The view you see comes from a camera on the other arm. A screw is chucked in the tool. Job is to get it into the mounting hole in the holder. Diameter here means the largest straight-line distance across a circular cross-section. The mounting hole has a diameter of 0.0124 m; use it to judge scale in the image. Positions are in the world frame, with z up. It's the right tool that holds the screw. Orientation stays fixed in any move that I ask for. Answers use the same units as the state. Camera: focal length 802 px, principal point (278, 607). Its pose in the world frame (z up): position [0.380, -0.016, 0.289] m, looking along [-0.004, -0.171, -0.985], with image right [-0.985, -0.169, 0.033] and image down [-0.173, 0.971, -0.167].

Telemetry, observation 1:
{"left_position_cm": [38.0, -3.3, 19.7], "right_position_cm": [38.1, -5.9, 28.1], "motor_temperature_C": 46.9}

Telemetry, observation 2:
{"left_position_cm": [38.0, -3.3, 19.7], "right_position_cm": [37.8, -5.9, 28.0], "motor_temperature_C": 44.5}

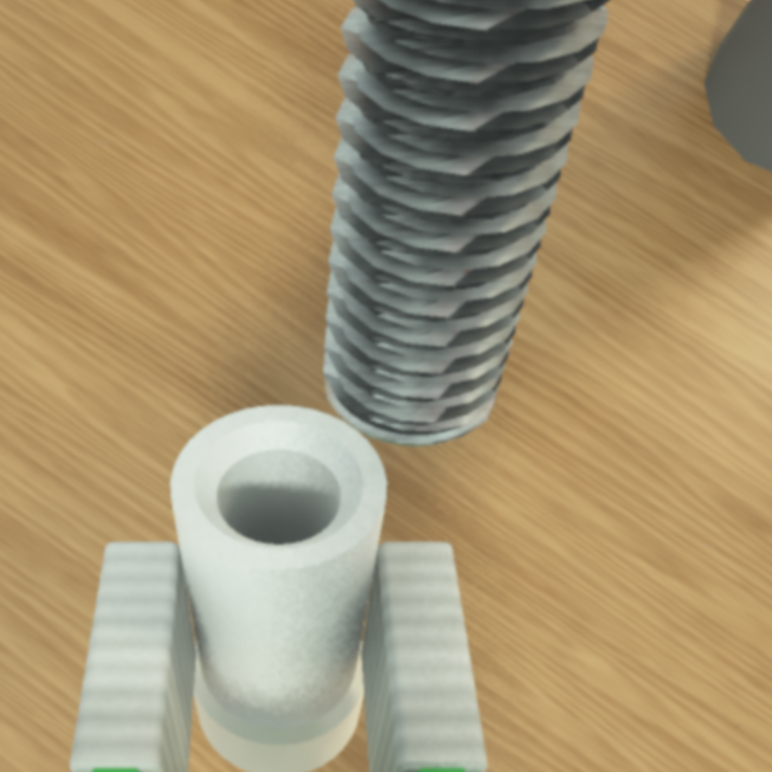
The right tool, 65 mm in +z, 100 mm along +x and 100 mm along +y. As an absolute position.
[47.8, 4.1, 34.5]
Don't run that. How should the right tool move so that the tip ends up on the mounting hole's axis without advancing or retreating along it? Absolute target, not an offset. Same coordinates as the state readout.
[38.8, -6.7, 27.6]
